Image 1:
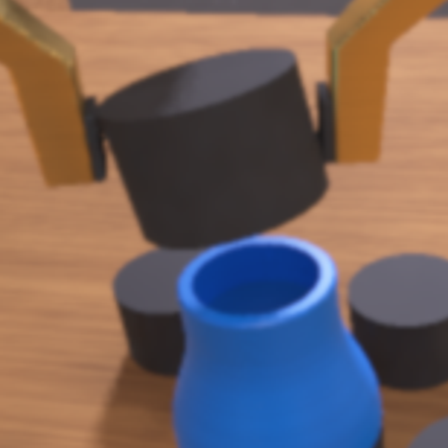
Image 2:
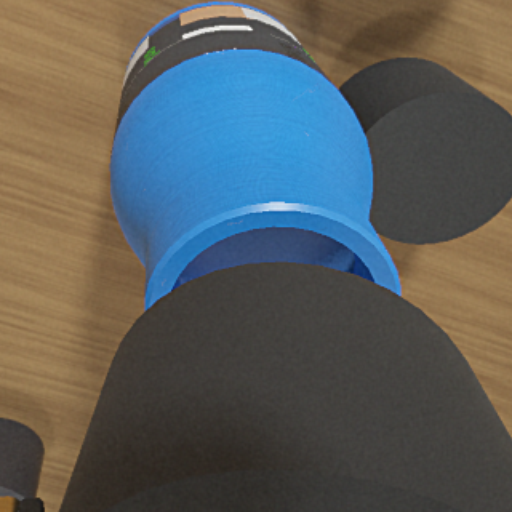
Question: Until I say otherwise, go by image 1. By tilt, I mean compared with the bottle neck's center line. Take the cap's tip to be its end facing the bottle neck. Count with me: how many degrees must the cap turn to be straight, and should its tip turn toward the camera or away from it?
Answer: 10 degrees, away from the camera.
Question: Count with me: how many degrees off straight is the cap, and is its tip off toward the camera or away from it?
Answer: 10 degrees, toward the camera.
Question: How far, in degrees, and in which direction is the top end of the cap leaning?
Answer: 8° to the left
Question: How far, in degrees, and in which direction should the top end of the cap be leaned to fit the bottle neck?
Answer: 8° to the right
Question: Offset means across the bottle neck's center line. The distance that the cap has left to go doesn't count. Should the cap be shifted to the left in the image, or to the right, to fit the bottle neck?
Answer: It should be shifted to the right.
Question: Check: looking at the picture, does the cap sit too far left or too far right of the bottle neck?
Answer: Too far left
